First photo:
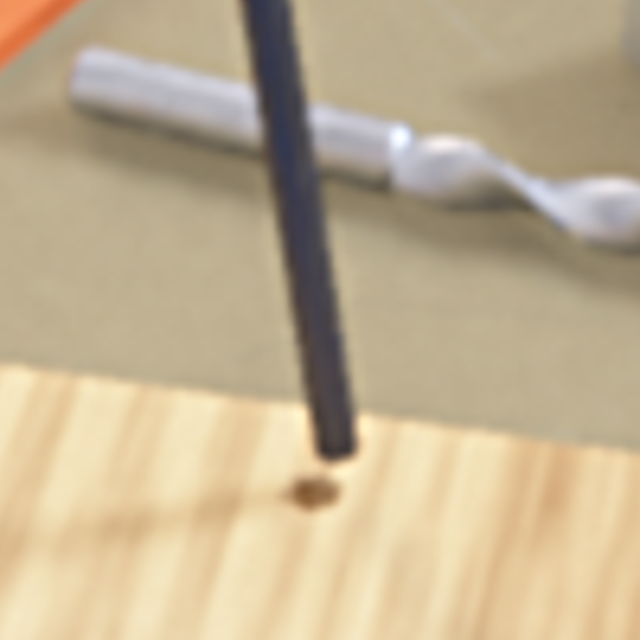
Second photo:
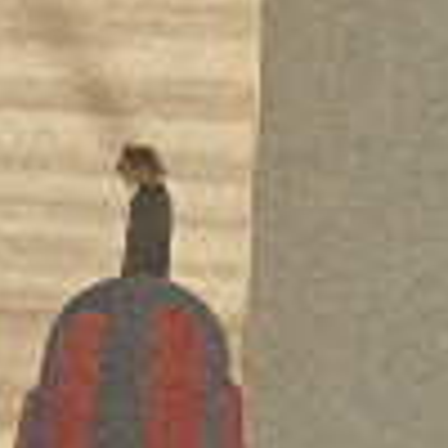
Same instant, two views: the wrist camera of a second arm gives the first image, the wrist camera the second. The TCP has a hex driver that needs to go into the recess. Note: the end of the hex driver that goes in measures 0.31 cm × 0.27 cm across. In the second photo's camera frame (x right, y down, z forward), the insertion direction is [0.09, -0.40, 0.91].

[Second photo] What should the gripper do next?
Swing the hex driver's tail end 11° further from the camera, pivoting on its tip. Turn it 3° anticlockwise, as seen from its tail end. Shift the hex driver 1.4 mm to the left and 1.2 mm nearer to the camera. Then push it straight in.

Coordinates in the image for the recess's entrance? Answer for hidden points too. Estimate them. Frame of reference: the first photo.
(312, 490)

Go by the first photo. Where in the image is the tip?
(338, 454)

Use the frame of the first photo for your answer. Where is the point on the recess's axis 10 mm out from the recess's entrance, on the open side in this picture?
(317, 364)

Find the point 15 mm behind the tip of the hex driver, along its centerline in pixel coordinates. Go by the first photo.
(305, 251)

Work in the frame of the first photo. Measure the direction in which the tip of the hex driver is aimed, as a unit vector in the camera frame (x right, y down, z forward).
[0.17, 0.84, 0.52]

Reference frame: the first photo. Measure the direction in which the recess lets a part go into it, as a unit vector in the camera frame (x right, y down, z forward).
[0.01, 0.80, 0.61]

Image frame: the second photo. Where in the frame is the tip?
(151, 200)

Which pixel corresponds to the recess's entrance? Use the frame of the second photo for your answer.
(138, 169)

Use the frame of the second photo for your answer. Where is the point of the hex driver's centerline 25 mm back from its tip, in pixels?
(143, 299)

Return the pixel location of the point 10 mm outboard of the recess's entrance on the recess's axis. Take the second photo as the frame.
(126, 227)

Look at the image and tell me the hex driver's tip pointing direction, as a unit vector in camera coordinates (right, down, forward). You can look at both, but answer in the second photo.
[0.03, -0.23, 0.97]

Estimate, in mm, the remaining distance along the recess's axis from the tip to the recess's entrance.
2.2 mm

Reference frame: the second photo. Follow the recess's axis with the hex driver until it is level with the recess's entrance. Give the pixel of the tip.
(154, 187)

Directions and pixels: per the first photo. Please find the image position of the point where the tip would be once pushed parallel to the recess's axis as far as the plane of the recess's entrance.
(337, 481)

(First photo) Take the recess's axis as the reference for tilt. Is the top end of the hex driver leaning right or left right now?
Left
